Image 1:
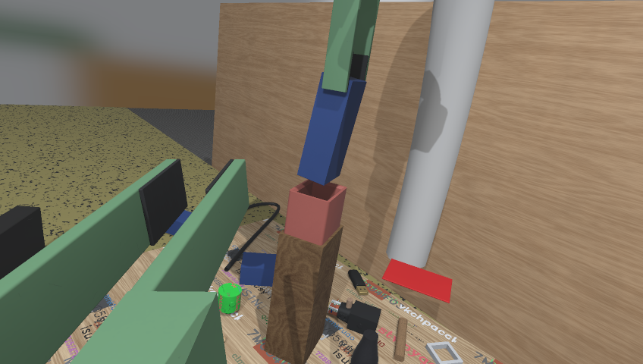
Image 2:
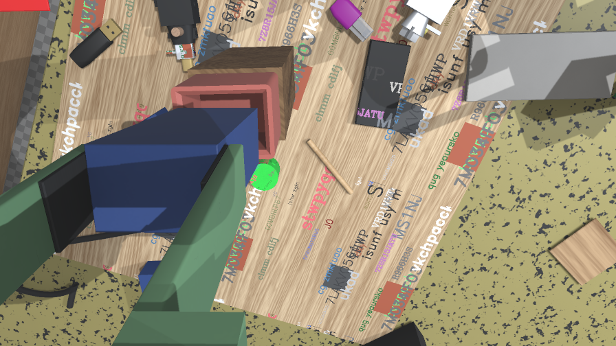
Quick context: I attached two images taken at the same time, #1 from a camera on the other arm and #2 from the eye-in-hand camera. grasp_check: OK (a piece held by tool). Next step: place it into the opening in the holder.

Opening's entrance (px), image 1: [319, 188]
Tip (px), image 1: [319, 175]
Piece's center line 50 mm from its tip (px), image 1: [334, 116]
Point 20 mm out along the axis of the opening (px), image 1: [323, 165]
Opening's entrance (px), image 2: [224, 123]
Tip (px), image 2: [219, 135]
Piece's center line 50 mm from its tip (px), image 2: [187, 162]
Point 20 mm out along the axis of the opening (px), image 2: [214, 136]
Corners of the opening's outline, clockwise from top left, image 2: [180, 95], [262, 93], [265, 150], [187, 152]
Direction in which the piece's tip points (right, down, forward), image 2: [0.02, -0.26, 0.97]
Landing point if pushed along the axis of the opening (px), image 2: [224, 128]
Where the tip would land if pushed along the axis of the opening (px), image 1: [317, 187]

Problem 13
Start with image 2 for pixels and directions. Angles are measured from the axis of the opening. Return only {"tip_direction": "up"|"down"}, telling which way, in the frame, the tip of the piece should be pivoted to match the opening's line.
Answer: {"tip_direction": "up"}

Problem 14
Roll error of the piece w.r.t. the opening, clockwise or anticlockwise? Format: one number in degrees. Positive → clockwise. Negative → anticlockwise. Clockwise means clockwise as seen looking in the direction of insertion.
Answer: 1

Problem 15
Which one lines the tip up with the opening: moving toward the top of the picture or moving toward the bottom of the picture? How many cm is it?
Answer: Up, 0.22 cm

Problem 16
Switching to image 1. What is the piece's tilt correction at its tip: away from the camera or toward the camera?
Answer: The tip needs 2° toward the camera.
